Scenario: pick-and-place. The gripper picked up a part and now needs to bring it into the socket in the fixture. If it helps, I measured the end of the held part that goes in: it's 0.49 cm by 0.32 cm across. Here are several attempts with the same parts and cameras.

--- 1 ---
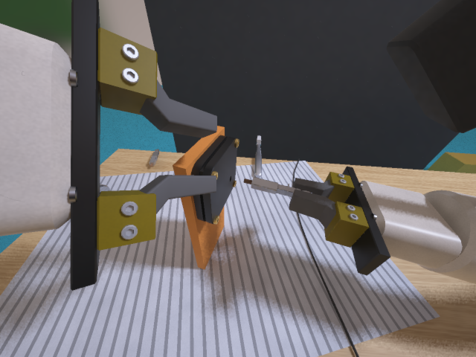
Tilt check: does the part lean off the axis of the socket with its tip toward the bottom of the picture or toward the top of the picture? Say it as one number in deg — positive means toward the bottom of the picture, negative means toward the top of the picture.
0
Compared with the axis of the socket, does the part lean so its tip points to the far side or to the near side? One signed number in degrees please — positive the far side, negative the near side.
0

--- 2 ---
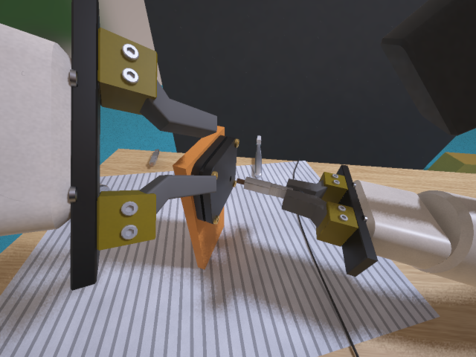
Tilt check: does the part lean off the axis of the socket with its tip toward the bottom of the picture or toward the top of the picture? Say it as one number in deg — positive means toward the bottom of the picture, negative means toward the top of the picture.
0
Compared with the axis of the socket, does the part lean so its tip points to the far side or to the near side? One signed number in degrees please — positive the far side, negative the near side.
0

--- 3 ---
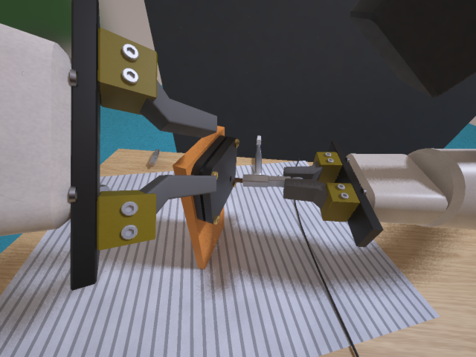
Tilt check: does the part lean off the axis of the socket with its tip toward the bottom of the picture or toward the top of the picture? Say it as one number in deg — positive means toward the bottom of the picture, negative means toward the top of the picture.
+12
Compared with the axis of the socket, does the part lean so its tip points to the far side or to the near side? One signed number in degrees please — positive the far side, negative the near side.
-2

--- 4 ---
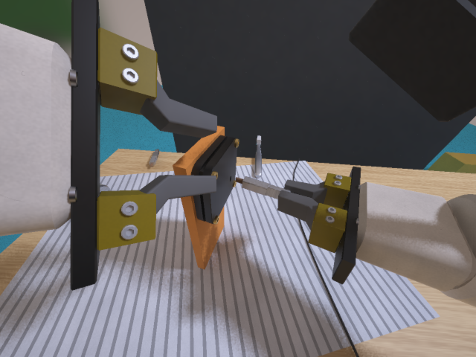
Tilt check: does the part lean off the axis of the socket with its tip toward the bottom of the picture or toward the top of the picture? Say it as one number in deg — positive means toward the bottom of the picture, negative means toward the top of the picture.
-4
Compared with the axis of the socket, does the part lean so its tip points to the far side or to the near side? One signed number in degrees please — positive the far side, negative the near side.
+2

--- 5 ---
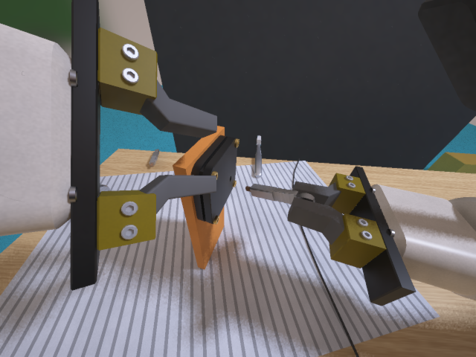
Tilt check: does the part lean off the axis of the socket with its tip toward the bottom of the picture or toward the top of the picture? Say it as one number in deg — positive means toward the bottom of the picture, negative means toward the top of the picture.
+3
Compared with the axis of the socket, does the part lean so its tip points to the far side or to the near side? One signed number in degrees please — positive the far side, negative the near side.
+31
